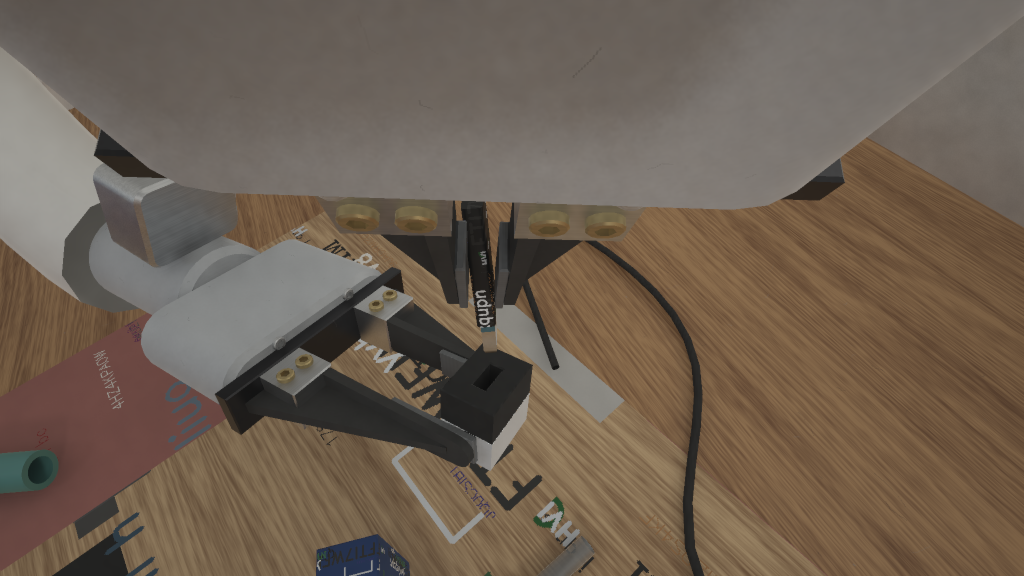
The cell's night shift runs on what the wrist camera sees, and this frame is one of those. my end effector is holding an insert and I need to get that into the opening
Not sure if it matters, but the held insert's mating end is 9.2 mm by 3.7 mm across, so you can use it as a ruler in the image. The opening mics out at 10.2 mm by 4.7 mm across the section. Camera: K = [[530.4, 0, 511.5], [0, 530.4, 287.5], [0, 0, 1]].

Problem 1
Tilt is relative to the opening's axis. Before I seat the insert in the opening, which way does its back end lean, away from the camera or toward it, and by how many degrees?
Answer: Away from the camera, by 4 degrees.
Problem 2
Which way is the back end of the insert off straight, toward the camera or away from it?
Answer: Away from the camera, by 4°.
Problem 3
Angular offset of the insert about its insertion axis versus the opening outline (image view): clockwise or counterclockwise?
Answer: counterclockwise
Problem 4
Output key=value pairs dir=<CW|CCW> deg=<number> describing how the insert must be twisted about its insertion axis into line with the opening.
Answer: dir=CW deg=31
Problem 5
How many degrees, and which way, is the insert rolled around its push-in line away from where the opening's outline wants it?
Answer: 31° counterclockwise.
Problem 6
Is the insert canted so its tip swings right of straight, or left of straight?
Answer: Right
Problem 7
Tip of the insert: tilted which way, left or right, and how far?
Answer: 7° to the right
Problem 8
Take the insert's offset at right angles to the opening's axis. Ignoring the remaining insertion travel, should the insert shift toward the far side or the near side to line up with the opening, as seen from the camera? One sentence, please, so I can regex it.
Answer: It should shift toward the far side.
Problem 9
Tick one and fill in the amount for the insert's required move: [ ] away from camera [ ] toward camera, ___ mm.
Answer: Away from camera, 3.7 mm
